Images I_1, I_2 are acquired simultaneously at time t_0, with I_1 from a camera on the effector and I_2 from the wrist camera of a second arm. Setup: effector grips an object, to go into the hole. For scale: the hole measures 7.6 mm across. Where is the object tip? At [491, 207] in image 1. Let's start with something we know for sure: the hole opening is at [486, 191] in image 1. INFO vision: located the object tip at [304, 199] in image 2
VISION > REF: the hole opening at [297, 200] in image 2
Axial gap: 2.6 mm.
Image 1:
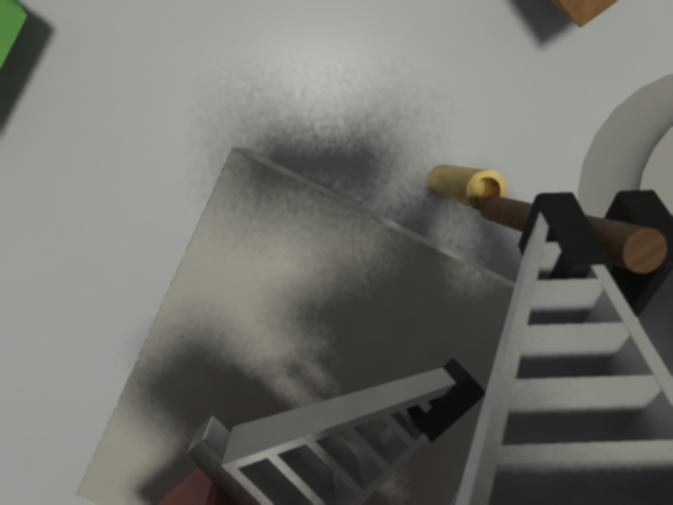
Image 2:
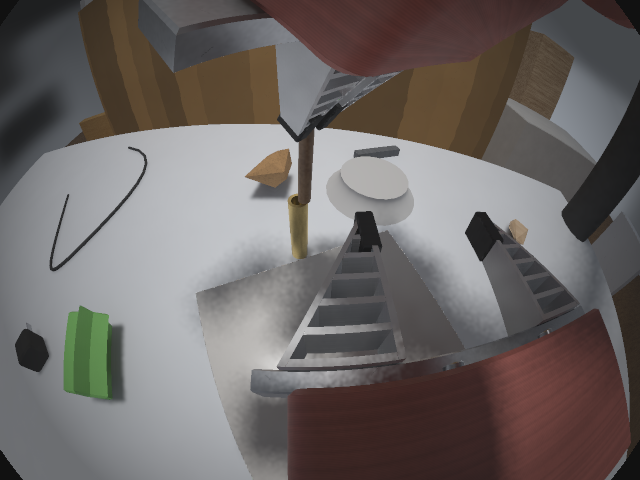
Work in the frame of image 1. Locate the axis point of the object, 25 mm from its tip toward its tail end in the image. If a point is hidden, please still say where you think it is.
[534, 219]
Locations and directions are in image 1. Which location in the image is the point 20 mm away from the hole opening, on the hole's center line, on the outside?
[514, 198]
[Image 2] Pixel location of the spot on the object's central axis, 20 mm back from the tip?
[305, 168]
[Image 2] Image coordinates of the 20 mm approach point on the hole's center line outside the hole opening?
[297, 170]
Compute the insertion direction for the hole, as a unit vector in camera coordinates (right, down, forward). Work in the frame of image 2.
[-0.04, 0.61, 0.79]
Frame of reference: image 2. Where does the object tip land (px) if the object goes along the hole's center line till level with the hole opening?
[304, 203]
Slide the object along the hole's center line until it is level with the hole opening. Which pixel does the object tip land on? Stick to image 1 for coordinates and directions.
[488, 206]
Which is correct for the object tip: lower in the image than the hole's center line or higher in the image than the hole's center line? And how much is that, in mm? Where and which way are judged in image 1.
3.9 mm lower
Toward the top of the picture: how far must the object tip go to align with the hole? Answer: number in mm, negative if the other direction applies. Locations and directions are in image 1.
3.9
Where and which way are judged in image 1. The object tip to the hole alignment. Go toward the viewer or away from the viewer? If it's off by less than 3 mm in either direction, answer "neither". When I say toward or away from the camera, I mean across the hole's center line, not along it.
neither
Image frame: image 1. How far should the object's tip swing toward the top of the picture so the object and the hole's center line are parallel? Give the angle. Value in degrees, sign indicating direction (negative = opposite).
1
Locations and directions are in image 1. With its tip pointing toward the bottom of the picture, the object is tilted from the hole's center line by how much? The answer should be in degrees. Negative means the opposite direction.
1
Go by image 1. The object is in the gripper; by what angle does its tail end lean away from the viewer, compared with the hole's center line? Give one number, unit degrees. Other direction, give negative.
2
